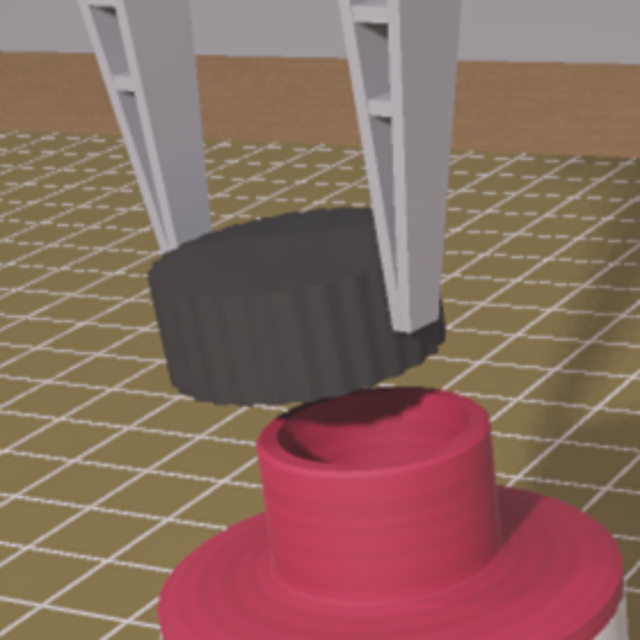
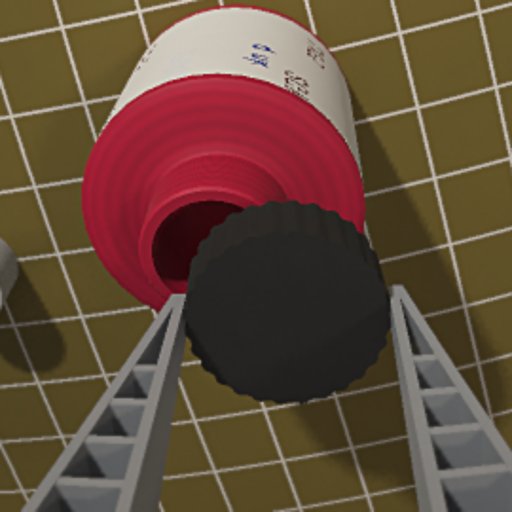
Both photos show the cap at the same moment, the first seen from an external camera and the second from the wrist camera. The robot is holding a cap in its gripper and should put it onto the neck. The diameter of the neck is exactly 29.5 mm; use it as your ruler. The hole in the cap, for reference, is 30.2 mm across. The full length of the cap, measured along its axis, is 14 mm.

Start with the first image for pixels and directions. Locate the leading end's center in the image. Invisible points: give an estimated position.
(308, 353)
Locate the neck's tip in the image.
(373, 426)
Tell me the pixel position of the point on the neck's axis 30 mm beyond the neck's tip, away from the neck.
(345, 192)
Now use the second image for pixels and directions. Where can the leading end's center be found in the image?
(285, 286)
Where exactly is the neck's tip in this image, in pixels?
(214, 255)
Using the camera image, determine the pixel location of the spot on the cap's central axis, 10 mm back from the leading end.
(287, 311)
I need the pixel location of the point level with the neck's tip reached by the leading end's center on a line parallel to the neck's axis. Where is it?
(285, 270)
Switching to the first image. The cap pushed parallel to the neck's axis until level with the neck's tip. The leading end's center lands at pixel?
(314, 399)
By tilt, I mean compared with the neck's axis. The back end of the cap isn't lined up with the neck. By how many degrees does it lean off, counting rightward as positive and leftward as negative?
-3°
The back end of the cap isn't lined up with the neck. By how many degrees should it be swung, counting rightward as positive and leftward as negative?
+3°
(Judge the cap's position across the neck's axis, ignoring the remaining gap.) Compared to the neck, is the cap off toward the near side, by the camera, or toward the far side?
Toward the far side, 12.1 mm.
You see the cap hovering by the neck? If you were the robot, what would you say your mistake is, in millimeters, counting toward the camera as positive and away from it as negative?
-12.1 mm
